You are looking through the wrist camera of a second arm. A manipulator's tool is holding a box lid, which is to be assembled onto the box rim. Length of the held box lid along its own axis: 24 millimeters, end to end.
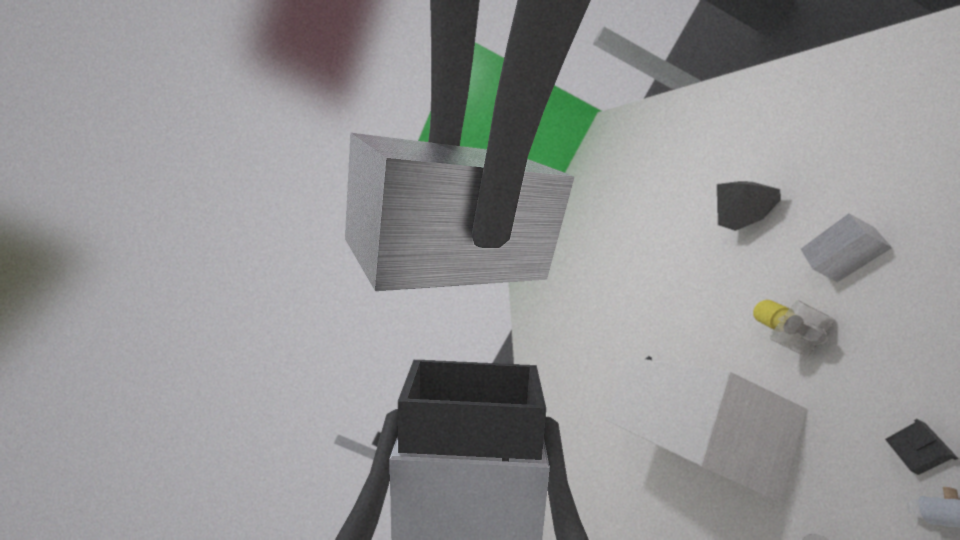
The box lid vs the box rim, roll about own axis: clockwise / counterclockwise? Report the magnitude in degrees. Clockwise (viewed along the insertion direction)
Counterclockwise, 31 degrees
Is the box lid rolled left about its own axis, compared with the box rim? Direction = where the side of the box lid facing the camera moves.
No
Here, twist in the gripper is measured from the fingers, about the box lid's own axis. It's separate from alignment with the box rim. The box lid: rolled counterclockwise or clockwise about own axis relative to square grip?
Counterclockwise
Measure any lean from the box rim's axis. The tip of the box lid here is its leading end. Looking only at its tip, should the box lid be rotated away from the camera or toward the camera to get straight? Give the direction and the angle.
Toward the camera, 8°
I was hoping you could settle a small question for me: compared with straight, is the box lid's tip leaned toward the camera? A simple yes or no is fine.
No
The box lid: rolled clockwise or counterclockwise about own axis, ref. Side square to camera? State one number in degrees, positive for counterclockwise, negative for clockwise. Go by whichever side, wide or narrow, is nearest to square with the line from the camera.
27
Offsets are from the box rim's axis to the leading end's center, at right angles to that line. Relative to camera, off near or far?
Far
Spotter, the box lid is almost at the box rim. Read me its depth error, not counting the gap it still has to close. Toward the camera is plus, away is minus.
-1.0 mm
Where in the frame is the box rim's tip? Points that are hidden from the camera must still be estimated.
(473, 381)
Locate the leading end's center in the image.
(445, 260)
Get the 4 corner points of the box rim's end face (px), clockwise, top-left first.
(413, 359), (536, 365), (546, 408), (397, 401)
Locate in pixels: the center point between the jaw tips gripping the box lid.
(458, 220)
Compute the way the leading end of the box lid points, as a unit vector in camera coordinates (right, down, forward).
[-0.18, 0.91, 0.38]
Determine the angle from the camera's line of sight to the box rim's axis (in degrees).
59 degrees
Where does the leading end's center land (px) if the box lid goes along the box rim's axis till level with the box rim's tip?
(443, 378)
